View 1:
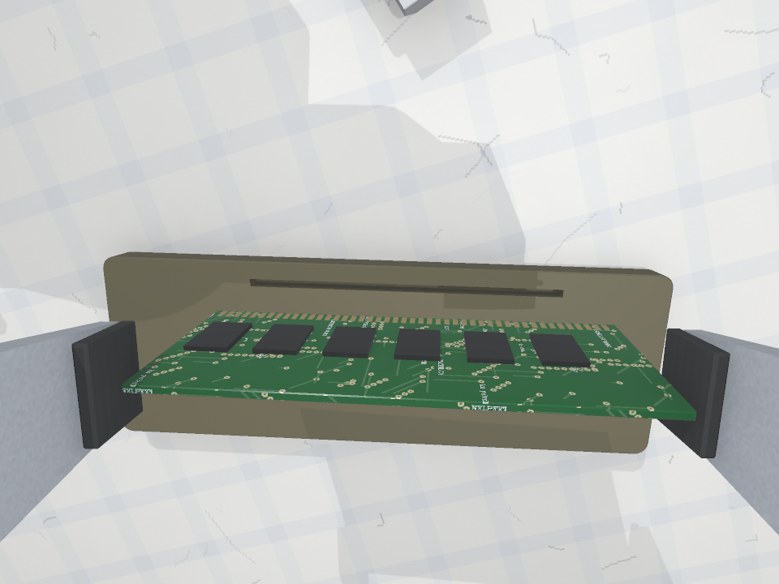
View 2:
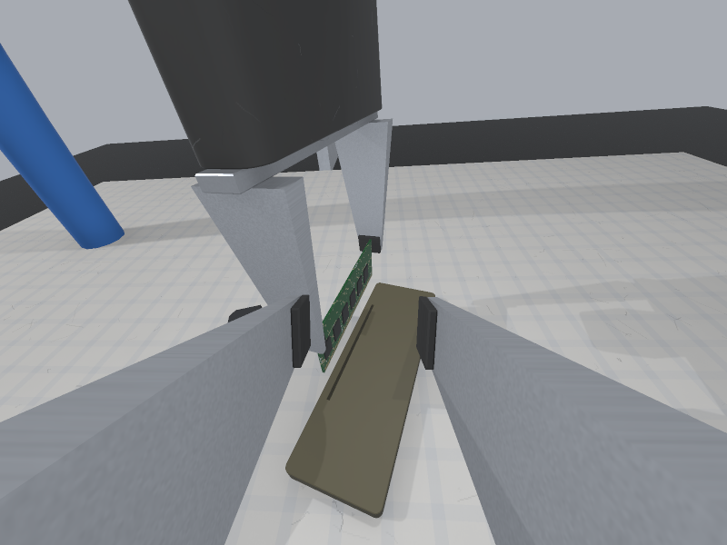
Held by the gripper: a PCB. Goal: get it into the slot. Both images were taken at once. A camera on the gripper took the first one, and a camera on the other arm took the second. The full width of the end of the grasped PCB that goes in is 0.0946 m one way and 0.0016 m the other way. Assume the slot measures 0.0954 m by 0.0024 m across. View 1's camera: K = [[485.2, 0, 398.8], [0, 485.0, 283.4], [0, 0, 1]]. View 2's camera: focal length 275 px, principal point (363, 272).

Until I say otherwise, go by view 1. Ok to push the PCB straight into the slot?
Not yet. Tilt the PCB's back end 2 deg right and 3 deg up in the image, pivoting on its leading end. Move the PCB 2 mm left. Then push it straight in.
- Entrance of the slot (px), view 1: (405, 288)
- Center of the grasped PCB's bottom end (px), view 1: (410, 320)
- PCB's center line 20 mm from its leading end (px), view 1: (404, 355)
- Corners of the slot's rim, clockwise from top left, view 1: (255, 279), (557, 289), (557, 297), (255, 286)
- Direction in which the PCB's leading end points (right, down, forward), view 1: [0.08, -0.28, 0.96]
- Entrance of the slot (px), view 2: (353, 345)
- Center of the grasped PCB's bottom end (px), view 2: (351, 316)
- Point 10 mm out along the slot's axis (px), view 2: (352, 337)
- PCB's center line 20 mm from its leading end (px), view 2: (349, 298)
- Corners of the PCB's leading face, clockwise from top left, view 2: (369, 277), (371, 277), (326, 369), (324, 369)
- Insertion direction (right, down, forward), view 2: [0.07, 0.78, 0.63]
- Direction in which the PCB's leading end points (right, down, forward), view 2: [0.03, 0.74, 0.67]
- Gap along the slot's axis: 32 mm
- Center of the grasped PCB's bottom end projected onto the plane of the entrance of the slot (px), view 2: (354, 343)
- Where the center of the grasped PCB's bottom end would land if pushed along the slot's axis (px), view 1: (411, 288)

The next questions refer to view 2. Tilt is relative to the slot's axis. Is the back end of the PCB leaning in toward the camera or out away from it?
toward

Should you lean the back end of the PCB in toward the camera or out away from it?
away
